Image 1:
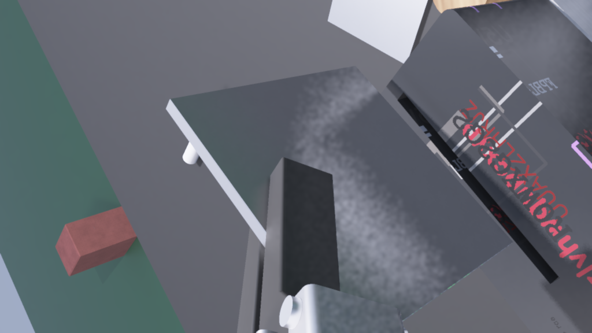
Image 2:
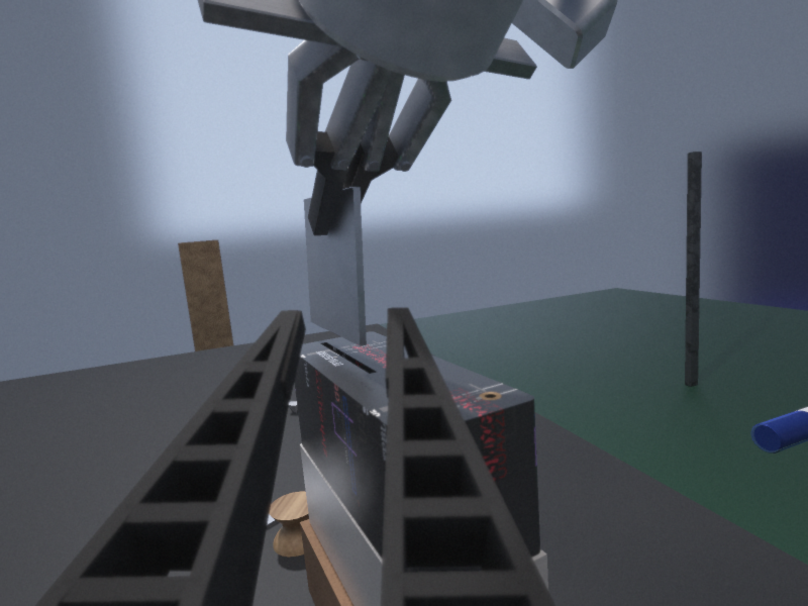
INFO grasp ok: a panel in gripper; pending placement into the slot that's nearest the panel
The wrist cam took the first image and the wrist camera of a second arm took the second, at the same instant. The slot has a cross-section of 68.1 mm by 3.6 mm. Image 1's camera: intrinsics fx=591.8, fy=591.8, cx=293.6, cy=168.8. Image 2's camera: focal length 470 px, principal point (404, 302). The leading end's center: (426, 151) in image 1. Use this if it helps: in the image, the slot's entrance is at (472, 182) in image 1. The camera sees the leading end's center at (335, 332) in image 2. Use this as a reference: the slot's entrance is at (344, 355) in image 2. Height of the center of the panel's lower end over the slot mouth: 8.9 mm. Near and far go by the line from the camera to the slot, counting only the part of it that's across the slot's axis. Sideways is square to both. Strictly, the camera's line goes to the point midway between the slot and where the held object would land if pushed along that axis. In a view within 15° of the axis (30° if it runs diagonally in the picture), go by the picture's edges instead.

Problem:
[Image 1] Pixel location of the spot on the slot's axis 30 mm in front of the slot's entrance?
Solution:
(409, 214)
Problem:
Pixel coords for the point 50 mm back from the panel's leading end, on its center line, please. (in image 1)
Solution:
(306, 197)
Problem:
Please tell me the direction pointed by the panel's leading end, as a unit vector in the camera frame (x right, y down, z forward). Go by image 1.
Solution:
[0.69, -0.23, 0.68]
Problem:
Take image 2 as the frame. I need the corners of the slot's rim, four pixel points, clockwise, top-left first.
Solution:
(320, 343), (326, 342), (377, 371), (369, 373)
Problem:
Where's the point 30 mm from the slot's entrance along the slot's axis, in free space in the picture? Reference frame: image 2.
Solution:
(338, 292)
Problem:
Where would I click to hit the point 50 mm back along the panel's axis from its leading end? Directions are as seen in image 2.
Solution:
(330, 230)
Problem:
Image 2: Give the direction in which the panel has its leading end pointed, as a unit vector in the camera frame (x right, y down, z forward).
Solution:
[0.03, 0.99, 0.15]
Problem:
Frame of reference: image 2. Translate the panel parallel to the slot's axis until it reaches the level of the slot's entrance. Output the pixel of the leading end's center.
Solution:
(337, 349)
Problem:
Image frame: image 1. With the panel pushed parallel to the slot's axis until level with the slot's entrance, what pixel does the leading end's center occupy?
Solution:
(443, 144)
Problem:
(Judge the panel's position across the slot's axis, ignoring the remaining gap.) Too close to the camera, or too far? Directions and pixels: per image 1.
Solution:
Too far.
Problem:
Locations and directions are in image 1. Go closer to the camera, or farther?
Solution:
Closer.
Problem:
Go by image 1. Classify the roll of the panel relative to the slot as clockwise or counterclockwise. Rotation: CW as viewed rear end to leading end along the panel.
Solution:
counterclockwise
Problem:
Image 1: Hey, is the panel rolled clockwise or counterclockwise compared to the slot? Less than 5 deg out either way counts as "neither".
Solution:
neither
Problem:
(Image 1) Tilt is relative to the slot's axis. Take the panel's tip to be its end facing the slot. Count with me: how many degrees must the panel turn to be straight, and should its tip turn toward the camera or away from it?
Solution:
3 degrees, toward the camera.
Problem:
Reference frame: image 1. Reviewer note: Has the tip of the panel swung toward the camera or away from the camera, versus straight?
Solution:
The tip has swung 3° away from the camera.
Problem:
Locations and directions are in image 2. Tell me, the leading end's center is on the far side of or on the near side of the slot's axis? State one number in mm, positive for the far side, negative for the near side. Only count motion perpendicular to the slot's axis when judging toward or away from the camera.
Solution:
13.5
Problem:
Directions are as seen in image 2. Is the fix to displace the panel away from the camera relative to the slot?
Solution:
No
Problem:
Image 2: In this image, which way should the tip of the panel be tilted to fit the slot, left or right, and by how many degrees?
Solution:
Right, 3 degrees
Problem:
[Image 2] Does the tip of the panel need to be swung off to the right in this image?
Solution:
Yes.
